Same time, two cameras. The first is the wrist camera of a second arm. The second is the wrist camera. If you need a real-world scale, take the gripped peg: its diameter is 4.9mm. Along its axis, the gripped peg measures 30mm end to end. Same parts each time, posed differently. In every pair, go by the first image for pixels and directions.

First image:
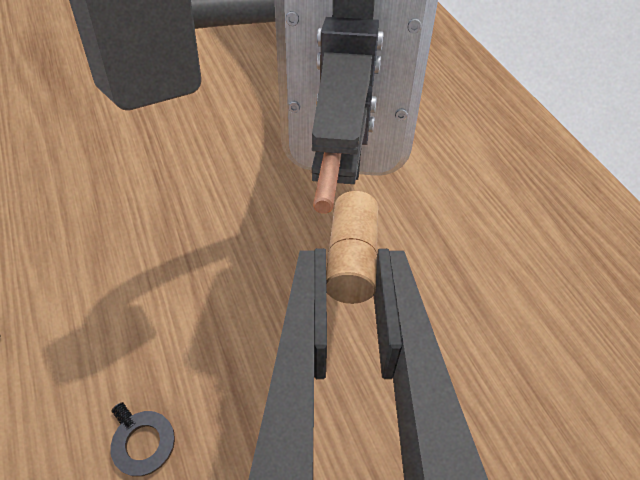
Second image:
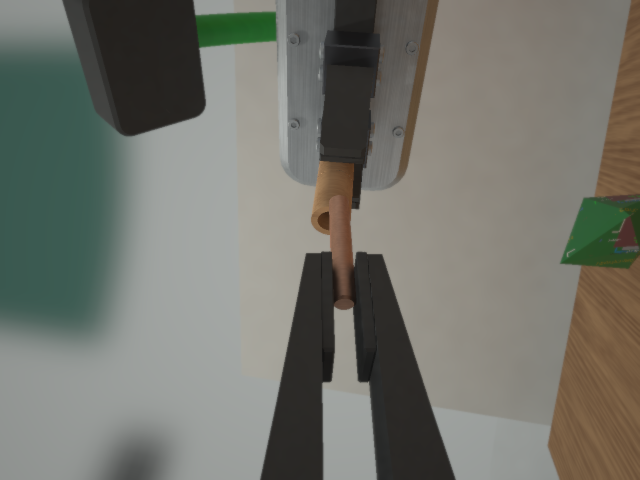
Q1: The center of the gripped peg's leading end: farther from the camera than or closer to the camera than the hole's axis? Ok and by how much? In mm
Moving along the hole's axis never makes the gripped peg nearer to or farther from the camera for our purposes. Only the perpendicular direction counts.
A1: farther, 2.1 mm

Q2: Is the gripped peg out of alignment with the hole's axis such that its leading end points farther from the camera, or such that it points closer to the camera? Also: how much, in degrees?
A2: closer, 6 degrees

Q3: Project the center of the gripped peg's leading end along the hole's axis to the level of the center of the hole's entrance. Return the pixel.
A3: [322, 210]

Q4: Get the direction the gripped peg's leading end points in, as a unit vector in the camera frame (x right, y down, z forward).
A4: [-0.11, 0.66, -0.74]

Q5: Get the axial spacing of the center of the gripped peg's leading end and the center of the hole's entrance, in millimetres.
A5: 1.1 mm

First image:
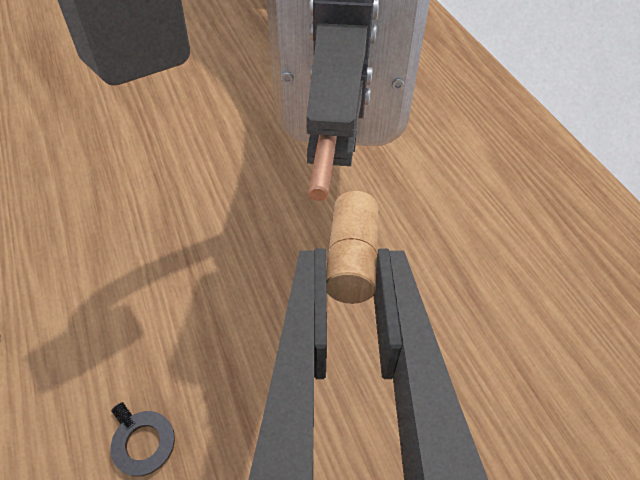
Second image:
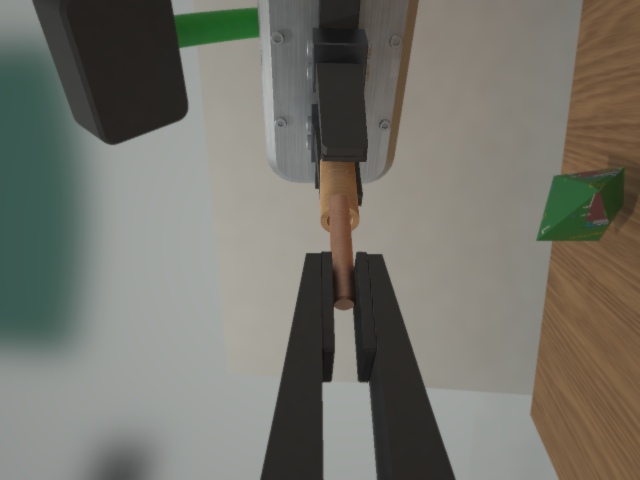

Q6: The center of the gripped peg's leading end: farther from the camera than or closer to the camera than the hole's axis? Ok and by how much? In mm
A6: closer, 0.4 mm

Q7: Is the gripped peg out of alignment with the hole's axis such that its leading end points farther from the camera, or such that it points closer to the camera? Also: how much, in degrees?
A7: 0 degrees

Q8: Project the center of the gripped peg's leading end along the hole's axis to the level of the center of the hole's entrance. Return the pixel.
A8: [316, 201]

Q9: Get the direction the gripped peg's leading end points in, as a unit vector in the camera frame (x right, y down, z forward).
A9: [-0.10, 0.73, -0.67]

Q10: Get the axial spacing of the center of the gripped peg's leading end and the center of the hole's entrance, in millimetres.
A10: 2.4 mm

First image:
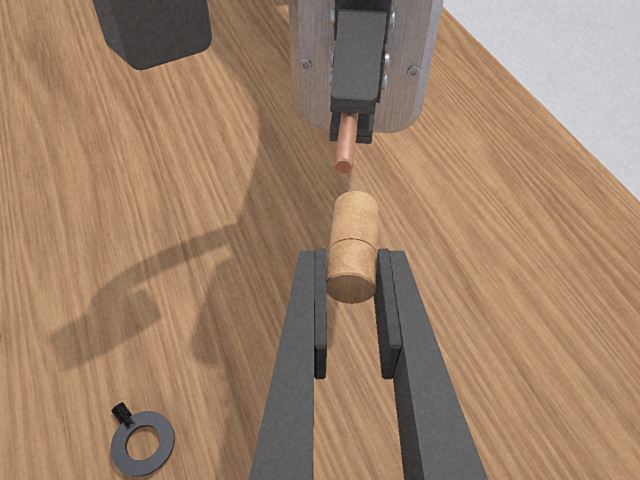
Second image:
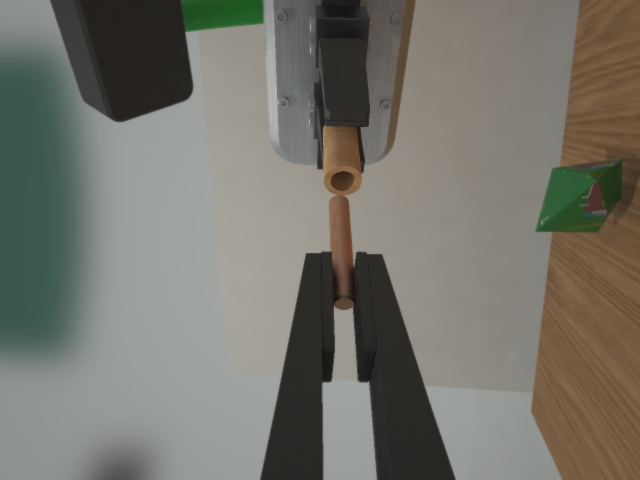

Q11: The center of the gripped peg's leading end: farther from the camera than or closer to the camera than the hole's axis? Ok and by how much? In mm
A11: closer, 1.7 mm

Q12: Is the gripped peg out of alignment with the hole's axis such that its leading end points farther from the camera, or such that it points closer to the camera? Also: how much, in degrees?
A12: 0 degrees

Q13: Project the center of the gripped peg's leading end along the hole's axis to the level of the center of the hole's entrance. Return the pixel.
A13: [339, 200]

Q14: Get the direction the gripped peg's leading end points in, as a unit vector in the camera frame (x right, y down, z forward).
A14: [-0.10, 0.73, -0.67]

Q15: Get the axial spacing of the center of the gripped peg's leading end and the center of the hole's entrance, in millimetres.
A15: 12.6 mm

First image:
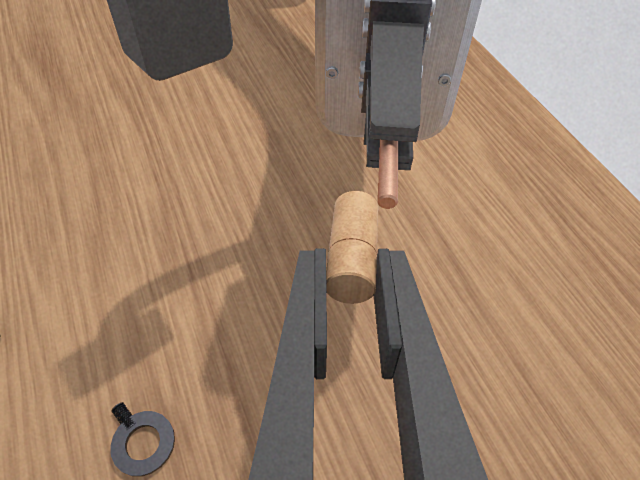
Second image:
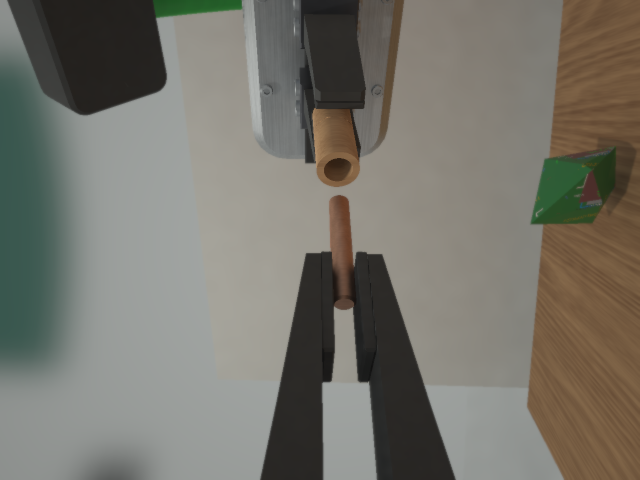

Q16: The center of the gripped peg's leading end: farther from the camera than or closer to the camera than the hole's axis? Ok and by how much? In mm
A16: farther, 0.8 mm

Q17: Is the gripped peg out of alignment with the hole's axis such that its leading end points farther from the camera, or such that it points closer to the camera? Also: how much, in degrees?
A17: farther, 2 degrees

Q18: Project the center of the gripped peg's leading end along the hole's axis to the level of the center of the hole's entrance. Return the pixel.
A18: [387, 211]

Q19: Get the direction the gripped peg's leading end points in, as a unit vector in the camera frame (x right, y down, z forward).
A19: [-0.11, 0.76, -0.64]

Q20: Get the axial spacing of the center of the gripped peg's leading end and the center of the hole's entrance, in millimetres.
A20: 2.8 mm
